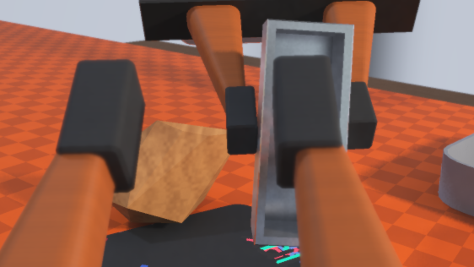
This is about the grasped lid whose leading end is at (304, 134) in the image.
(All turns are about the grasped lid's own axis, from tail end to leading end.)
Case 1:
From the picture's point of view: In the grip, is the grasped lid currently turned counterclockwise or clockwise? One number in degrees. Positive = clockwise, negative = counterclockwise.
6
